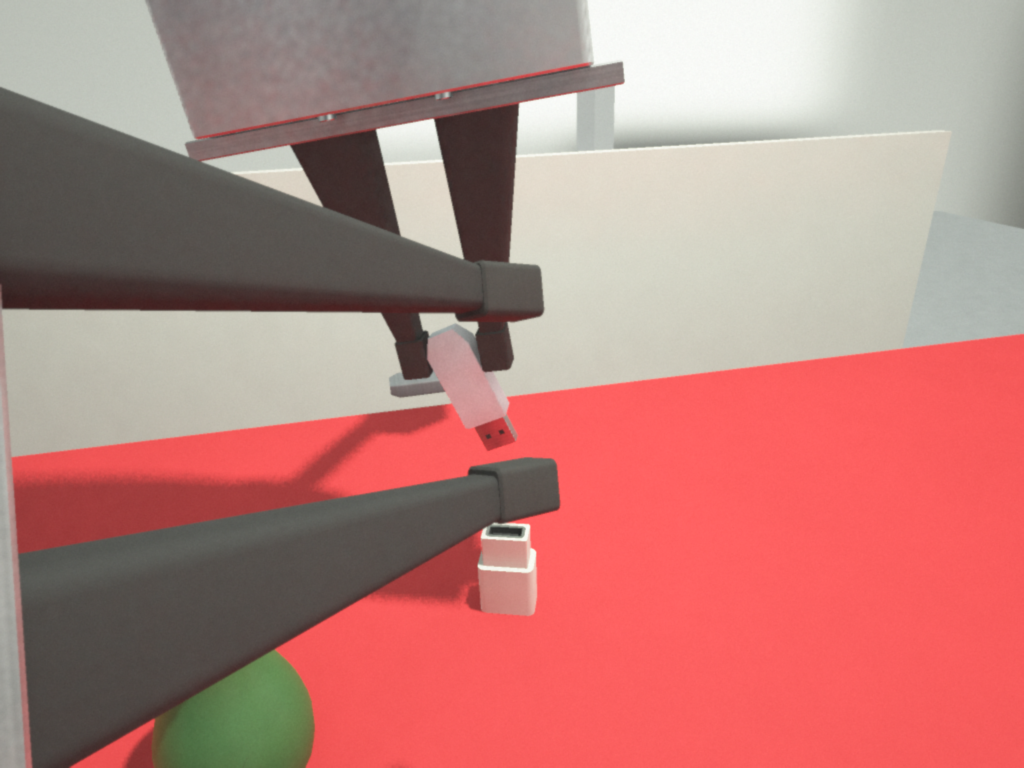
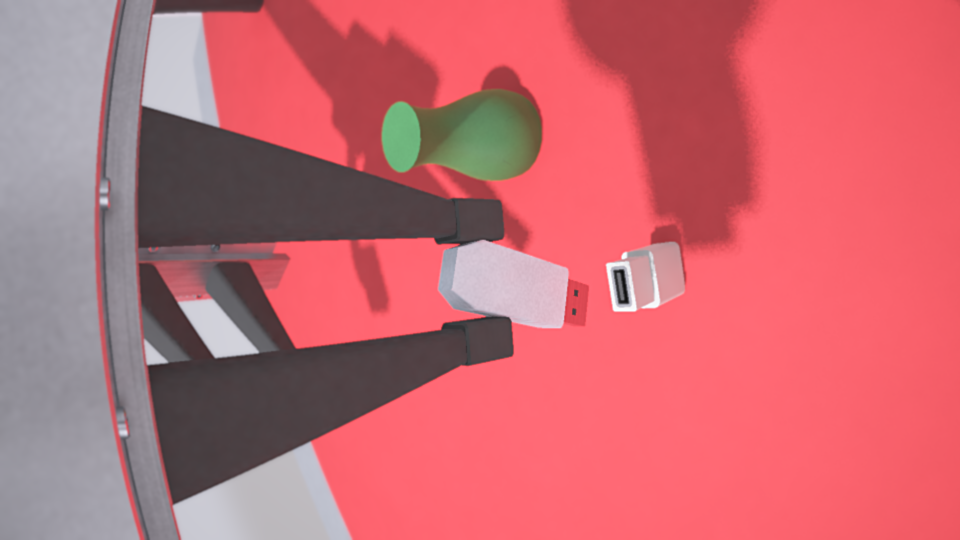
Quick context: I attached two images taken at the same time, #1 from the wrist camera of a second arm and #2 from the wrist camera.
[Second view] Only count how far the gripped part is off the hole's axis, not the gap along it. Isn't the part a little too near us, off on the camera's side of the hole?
Yes

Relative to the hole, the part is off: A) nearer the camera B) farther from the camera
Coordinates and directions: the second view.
A

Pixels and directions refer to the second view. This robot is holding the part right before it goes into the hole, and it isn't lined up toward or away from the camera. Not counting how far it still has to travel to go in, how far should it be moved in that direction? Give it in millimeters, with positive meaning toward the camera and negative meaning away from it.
-8.2 mm

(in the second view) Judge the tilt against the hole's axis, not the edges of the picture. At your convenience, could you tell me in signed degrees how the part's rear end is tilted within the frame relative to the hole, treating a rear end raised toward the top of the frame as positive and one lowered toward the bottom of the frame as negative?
+23°

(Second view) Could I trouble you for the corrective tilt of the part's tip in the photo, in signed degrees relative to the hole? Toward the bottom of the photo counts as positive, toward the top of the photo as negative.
-23°
